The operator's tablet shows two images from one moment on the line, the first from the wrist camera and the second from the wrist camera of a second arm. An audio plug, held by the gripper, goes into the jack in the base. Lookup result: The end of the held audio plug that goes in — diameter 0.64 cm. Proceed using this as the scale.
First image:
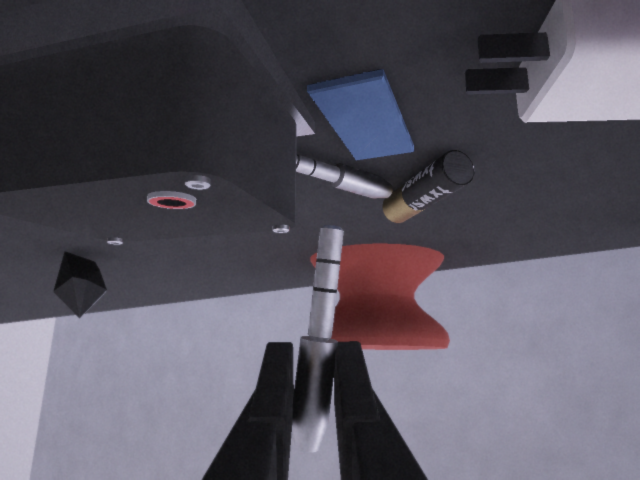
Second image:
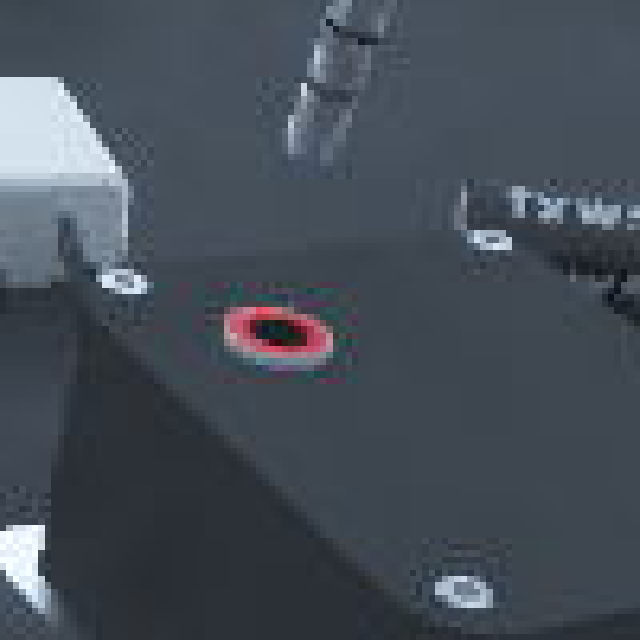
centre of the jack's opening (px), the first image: (171,202)
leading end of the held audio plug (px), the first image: (332,226)
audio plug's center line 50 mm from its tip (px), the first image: (310,416)
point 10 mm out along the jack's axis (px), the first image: (169,244)
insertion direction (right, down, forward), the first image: [-0.01, -0.98, 0.19]
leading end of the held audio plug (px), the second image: (306,154)
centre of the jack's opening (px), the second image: (278,332)
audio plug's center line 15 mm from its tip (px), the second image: (348,41)
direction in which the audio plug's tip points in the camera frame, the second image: [-0.25, 0.84, 0.47]
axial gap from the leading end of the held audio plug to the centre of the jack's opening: 3 mm
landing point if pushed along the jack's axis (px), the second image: (302,177)
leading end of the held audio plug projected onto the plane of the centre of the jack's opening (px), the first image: (332,215)
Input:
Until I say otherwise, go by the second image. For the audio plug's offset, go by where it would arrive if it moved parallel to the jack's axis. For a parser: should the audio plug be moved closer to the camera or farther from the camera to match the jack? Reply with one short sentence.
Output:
It should be moved closer to the camera.
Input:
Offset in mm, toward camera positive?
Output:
-41 mm
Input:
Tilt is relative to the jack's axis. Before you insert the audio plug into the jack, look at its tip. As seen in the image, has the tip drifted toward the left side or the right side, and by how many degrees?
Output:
The left side, 9 degrees
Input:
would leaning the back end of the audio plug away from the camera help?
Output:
yes
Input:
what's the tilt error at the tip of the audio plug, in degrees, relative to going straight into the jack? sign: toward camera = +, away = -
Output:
-4°
